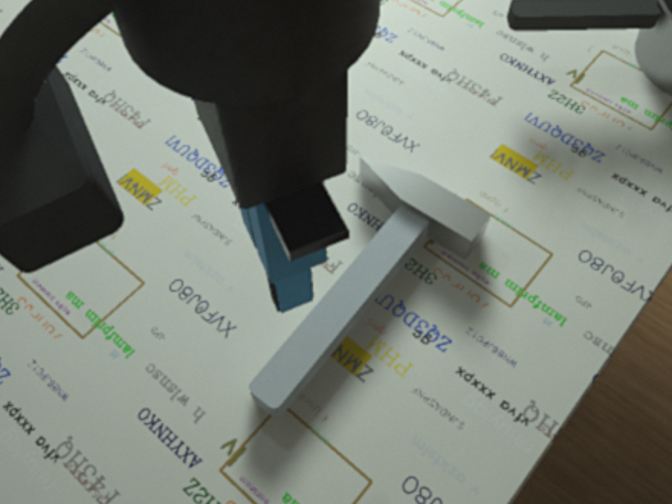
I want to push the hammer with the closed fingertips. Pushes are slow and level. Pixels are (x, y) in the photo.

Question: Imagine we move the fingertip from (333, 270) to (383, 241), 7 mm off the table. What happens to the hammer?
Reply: It slides, and turns counterclockwise by about 15° (seen from above).
